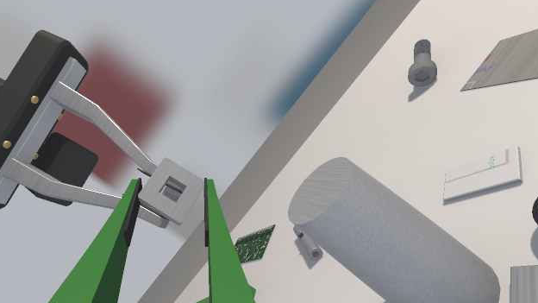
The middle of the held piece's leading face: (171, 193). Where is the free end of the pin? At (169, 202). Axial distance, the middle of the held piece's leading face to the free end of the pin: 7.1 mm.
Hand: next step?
Swing the held piece's back end 9 deg left and 12 deg down in the image, pivoting on its leading end. Roll it 3 deg counterclockwise, as seen from its back end. Move the held piece 2.0 mm left and 4.8 mm down in the image. Then guide it straight on.
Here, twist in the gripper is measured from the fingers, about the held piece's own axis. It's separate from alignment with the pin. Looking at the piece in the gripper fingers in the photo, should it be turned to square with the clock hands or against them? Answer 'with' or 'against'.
against
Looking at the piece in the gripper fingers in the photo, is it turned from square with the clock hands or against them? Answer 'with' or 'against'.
with
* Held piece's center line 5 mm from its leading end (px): (172, 190)
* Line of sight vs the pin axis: 6 deg
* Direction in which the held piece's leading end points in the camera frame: [-0.16, 0.32, 0.94]
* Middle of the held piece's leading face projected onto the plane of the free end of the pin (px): (172, 194)
